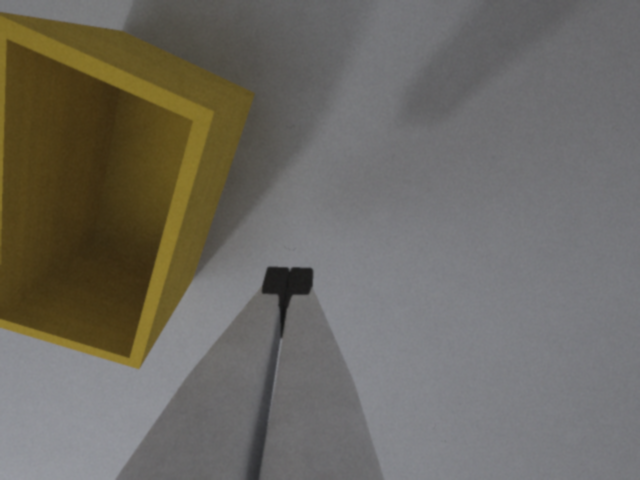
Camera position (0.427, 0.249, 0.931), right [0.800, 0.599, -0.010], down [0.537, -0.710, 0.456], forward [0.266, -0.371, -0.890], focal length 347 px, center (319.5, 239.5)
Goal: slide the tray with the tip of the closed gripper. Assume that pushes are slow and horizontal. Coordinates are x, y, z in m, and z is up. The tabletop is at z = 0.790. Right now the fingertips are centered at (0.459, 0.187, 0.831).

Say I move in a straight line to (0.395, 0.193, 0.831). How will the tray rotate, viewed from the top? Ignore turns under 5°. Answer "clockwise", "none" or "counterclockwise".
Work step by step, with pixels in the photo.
The push goes from (290, 281) to (122, 157).
In the photo, it goes mostly left.
The center of mass is at (135, 195). Projected to the push's height, it's at (110, 213).
The push's line passes above the center of mass.
Pushing left, above the center of mass, turns it counterclockwise.
Answer: counterclockwise
